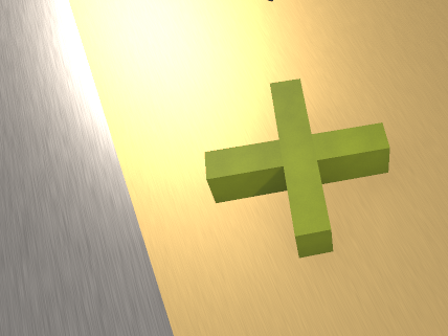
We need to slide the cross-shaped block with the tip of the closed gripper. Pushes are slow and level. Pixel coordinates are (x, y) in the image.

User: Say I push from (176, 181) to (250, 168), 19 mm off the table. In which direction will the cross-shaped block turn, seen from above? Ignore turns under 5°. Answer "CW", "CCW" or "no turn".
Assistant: no turn

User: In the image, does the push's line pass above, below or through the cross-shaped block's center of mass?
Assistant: Through it

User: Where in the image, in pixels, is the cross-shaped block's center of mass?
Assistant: (299, 162)

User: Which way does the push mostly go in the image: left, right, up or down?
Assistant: right
